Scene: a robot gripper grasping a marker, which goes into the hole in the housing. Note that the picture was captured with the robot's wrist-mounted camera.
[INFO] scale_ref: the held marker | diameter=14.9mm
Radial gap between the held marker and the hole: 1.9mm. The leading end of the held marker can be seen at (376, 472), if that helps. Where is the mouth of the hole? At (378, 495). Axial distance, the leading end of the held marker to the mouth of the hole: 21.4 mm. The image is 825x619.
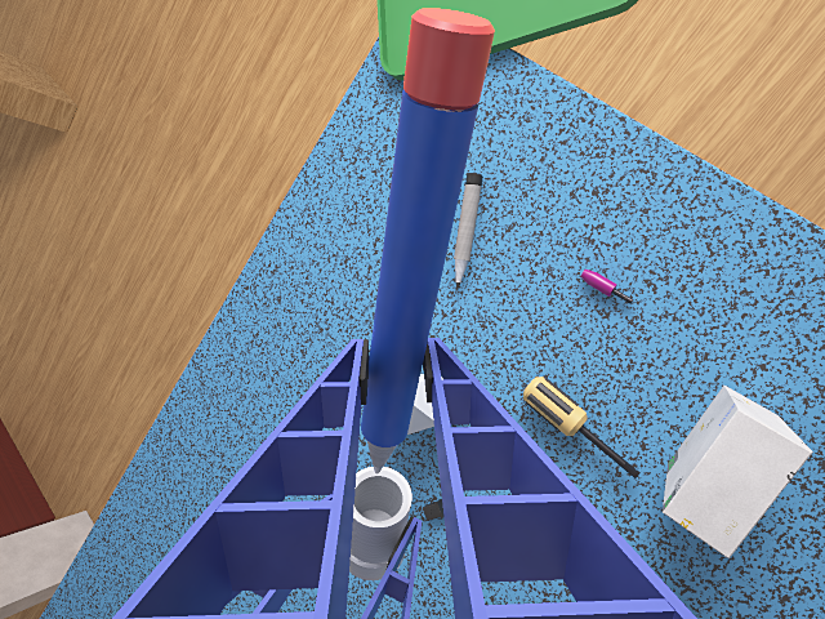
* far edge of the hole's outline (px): (380, 473)
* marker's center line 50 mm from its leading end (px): (394, 370)
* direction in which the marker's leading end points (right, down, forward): [-0.14, 0.77, 0.62]
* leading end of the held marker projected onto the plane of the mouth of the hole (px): (373, 505)
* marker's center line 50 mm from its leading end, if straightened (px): (387, 370)
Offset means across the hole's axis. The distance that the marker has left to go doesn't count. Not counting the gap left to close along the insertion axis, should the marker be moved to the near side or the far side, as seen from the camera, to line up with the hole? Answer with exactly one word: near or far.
far
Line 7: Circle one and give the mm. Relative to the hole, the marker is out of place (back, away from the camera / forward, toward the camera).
Forward, toward the camera, 4 mm
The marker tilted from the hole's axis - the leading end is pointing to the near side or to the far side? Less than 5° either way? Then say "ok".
ok
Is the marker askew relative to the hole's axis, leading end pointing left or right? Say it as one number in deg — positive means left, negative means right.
+2
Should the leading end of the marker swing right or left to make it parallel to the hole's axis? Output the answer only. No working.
right
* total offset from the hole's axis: 4 mm
